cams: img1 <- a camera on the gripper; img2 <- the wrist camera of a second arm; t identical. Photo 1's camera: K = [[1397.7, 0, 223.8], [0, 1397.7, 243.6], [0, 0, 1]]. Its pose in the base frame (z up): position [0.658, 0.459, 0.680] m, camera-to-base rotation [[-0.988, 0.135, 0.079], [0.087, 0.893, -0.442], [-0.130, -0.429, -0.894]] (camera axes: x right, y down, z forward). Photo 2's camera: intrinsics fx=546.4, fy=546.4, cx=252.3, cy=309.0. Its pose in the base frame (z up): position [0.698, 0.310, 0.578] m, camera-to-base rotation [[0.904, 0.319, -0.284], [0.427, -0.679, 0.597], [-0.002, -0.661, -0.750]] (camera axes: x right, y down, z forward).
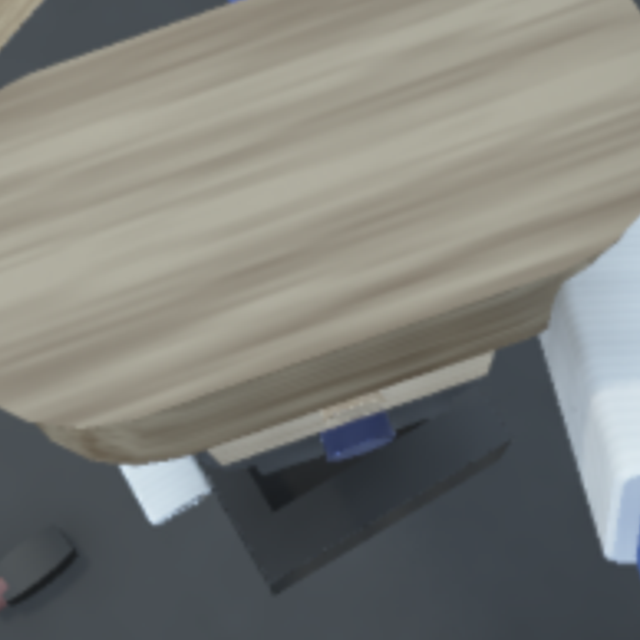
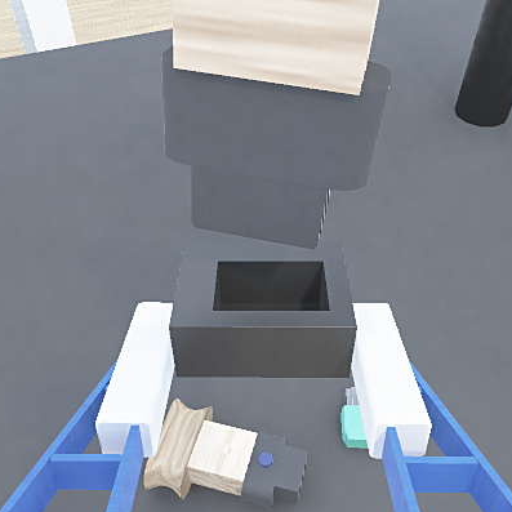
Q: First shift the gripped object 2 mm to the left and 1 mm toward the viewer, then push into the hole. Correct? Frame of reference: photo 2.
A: No. That move goes the wrong way. Tilt the gripped object's tail end 5 degrees to the left, pivoting on its tip. Roll it 12 degrees anticlockwise, as seen from its tail end. Move the gripped object 2 mm to the right and 1 mm toward the viewer. Then slide it straight in.
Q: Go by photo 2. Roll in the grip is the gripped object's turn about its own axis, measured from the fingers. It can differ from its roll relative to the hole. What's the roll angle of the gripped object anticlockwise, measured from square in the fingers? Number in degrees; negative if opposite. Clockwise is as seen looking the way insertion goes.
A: 16
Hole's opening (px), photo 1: [317, 412]
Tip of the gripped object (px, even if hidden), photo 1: [333, 380]
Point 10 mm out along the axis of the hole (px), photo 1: [317, 395]
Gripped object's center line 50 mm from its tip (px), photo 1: [312, 287]
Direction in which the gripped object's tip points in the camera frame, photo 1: [0.12, 0.28, 0.95]
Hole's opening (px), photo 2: [270, 284]
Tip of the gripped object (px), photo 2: [262, 217]
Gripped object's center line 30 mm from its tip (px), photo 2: [276, 70]
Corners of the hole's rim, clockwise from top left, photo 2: [217, 260], [323, 260], [330, 311], [212, 310]
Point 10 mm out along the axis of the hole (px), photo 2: [271, 249]
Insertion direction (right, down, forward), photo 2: [0.01, 0.75, 0.67]
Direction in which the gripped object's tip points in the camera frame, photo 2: [-0.07, 0.76, 0.64]
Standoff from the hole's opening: 18 mm
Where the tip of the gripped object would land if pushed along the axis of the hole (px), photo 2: [262, 282]
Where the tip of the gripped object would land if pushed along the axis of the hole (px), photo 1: [331, 410]
